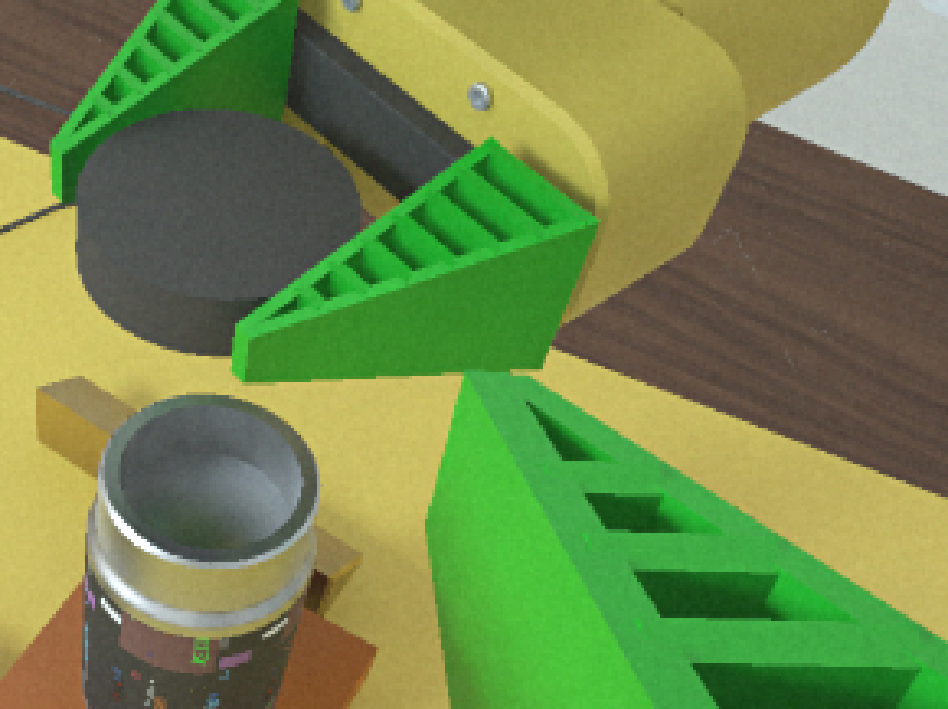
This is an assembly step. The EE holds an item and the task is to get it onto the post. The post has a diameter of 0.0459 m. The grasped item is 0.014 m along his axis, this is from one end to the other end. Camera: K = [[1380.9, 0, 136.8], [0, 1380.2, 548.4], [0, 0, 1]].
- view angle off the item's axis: 48°
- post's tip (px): [210, 474]
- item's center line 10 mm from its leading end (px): [217, 216]
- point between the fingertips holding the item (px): [143, 260]
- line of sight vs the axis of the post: 39°
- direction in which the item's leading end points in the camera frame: [-0.05, 0.58, 0.81]
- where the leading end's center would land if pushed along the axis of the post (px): [192, 415]
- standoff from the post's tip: 44.4 mm
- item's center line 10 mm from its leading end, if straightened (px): [217, 216]
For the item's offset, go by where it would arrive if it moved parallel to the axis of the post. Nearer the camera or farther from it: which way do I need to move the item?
Nearer the camera.
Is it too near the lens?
No
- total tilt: 0°
